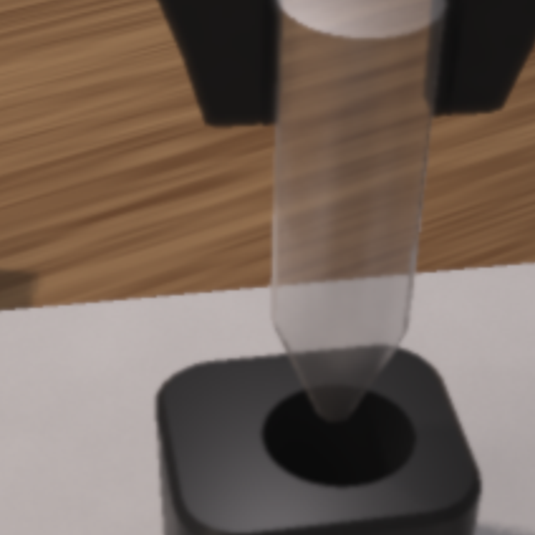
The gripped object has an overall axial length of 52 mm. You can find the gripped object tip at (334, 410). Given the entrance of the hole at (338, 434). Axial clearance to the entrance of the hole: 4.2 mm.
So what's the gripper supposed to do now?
It's lined up and straight, so push it straight in.
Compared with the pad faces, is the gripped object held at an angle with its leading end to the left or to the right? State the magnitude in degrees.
0 degrees
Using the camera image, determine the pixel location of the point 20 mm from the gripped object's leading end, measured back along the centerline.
(343, 274)
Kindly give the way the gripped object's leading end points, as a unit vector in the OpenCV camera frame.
[-0.03, 0.66, 0.75]
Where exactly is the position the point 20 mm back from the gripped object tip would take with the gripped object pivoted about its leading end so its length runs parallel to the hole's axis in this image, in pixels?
(341, 272)
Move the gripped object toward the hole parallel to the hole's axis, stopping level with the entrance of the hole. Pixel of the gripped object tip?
(332, 436)
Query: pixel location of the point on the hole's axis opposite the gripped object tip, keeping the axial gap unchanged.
(340, 408)
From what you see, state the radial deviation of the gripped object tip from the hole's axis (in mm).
0.9 mm
